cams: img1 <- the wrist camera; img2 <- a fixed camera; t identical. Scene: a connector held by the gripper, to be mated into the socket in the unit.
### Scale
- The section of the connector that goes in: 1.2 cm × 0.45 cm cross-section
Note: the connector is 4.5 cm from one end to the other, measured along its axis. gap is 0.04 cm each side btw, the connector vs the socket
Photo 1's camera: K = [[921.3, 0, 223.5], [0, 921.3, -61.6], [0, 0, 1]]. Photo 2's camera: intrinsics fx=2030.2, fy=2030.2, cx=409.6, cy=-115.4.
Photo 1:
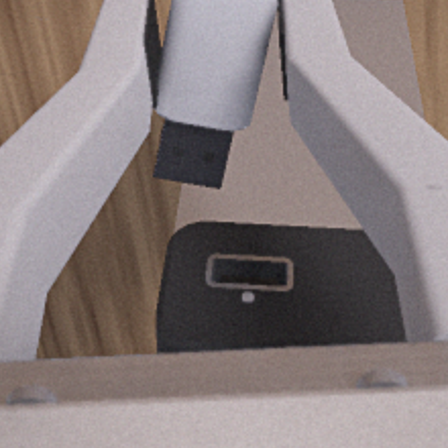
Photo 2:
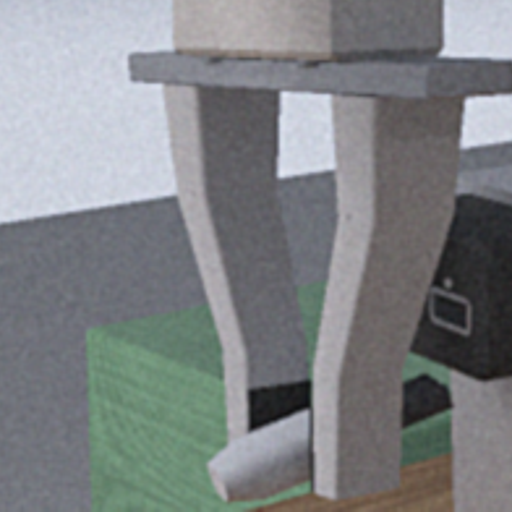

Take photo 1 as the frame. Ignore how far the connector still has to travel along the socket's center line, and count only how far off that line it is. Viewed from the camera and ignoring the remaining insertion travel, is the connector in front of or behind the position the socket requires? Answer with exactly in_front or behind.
behind

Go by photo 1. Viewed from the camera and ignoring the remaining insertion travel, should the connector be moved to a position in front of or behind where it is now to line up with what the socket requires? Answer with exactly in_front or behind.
in_front

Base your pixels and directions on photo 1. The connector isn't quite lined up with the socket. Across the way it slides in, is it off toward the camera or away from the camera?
away

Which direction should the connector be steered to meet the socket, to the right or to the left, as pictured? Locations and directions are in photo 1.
It should be steered to the right.

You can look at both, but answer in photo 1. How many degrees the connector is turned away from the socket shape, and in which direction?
4° counterclockwise

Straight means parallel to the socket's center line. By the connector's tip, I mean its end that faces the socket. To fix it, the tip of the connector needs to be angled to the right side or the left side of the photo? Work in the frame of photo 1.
It needs to be angled to the right side.

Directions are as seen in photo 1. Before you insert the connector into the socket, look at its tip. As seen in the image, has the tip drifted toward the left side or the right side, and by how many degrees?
The left side, 12 degrees

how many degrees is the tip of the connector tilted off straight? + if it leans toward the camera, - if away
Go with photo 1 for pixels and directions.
+14°

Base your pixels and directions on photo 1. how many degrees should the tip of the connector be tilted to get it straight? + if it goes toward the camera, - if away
-14°

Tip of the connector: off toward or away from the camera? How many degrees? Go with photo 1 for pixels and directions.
Toward, 14°
